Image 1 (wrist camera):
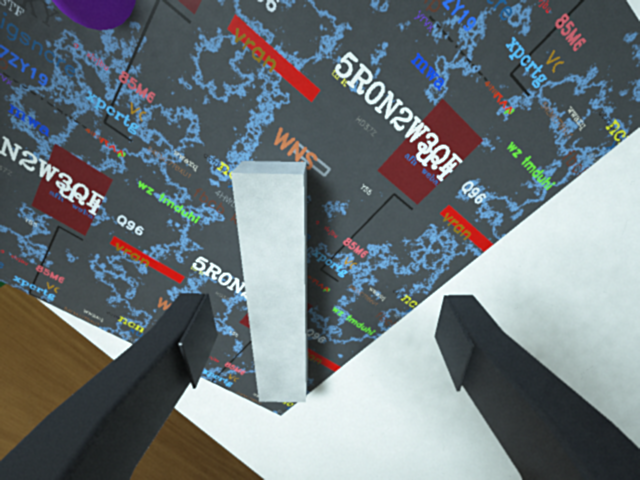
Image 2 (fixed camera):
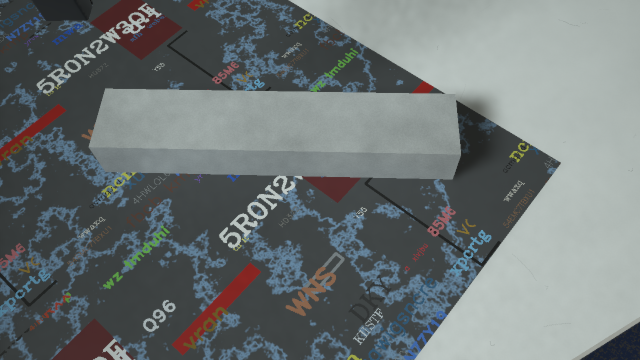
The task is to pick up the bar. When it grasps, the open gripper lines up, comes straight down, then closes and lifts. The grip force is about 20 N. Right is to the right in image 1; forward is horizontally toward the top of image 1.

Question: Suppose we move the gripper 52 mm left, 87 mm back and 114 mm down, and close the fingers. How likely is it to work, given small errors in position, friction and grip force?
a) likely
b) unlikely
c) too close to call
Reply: a

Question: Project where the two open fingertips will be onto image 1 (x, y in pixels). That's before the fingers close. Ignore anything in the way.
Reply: (212, 299) and (312, 300)
